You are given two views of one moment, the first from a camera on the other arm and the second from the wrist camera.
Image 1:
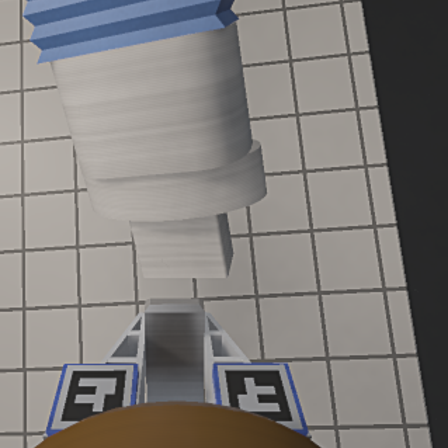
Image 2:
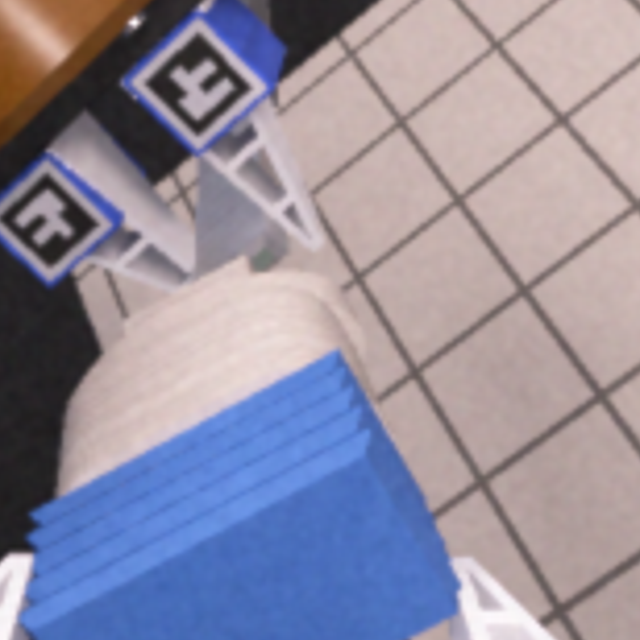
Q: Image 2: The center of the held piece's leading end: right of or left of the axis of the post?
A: Left
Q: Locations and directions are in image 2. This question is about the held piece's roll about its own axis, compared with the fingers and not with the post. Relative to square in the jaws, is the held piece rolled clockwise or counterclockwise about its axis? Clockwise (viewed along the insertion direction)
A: Counterclockwise
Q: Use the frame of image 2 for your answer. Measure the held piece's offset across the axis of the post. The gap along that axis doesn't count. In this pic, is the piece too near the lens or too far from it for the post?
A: Too near
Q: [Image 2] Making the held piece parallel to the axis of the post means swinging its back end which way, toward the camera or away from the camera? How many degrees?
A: Away, 11 degrees
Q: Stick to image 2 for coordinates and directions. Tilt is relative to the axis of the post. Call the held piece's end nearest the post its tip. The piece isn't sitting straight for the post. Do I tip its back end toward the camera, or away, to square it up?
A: Away
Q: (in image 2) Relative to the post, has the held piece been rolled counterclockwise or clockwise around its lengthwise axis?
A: Clockwise
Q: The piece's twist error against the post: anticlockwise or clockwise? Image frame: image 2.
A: The twist error is clockwise.
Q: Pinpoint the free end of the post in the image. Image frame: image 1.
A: (174, 301)
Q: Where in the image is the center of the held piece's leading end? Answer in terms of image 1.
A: (189, 265)
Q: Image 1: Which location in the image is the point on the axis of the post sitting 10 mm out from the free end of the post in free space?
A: (174, 267)
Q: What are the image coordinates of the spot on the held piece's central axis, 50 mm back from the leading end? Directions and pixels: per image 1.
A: (146, 62)
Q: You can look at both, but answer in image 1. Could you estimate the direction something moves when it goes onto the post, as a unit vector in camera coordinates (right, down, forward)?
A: [0.01, 0.96, 0.27]
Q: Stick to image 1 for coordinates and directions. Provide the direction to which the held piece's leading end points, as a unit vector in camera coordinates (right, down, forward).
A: [0.20, 0.92, 0.34]
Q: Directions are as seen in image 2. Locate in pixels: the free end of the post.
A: (241, 277)
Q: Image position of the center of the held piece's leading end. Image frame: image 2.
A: (201, 316)
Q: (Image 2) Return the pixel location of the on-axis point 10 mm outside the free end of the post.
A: (242, 311)
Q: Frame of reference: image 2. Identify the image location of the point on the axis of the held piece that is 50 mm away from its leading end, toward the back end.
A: (226, 486)
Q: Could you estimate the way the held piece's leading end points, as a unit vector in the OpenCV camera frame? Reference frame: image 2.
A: [-0.06, -0.24, 0.97]
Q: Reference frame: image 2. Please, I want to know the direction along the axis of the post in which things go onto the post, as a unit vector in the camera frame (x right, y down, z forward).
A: [0.01, -0.43, 0.91]
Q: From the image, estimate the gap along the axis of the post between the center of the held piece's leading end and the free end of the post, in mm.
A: 13.2 mm
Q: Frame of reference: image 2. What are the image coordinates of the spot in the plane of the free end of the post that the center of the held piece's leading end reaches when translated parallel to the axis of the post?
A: (202, 271)
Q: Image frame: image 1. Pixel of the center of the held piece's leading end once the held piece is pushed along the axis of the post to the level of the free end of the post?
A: (188, 312)
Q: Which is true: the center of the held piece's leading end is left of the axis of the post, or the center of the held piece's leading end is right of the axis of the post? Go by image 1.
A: Right
